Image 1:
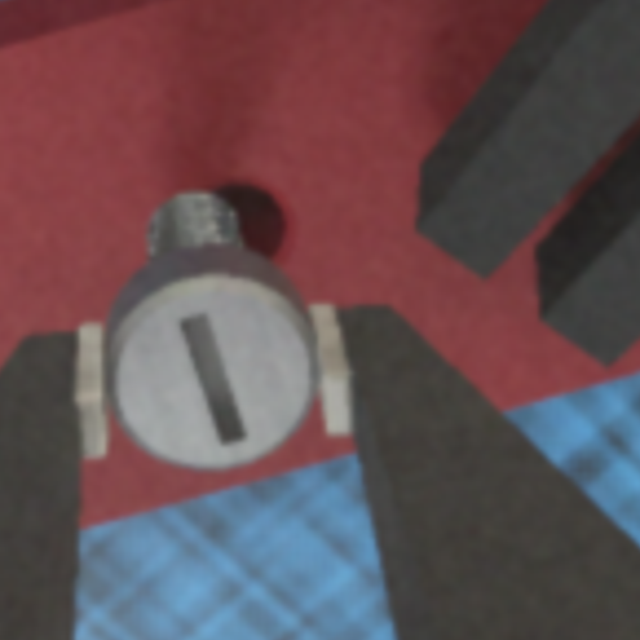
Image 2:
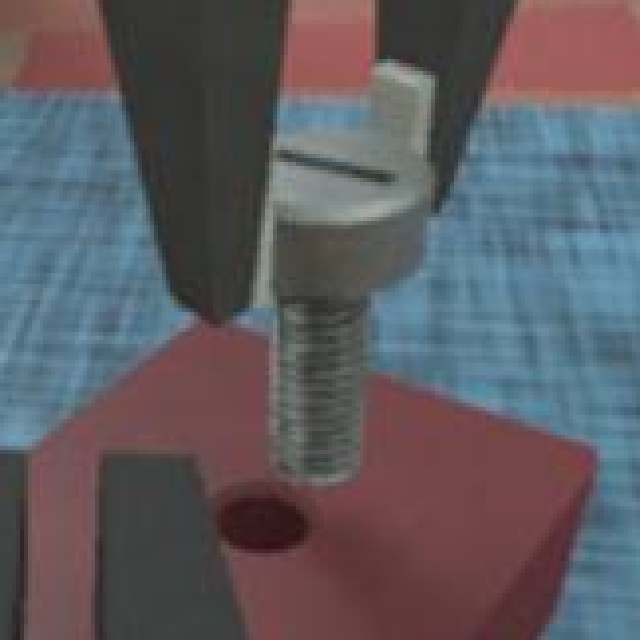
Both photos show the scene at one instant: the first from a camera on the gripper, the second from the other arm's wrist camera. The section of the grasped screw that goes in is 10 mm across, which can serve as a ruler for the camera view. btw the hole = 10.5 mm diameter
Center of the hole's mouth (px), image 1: (239,231)
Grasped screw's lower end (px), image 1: (192,233)
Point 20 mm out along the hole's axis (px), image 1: (249,303)
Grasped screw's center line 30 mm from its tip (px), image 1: (211,361)
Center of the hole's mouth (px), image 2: (261,516)
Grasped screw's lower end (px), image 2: (315,460)
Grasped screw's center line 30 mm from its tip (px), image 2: (326,203)
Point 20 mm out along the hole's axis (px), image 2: (270,365)
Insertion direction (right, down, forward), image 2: [0.03, 0.75, 0.66]
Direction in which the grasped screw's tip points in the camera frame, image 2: [0.07, 0.75, 0.66]
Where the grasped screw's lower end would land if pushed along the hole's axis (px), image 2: (311,507)
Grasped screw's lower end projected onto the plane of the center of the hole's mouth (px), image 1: (190,211)
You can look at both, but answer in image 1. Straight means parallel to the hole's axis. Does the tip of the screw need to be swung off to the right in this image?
Yes.
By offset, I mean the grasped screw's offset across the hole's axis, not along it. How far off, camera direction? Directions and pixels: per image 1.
3 mm too close to the camera.
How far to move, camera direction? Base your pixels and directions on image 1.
3 mm away from the camera.
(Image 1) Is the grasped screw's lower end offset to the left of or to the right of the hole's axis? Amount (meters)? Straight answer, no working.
Left, 0.005 m
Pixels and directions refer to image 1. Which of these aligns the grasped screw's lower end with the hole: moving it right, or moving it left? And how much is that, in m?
Right, 0.005 m
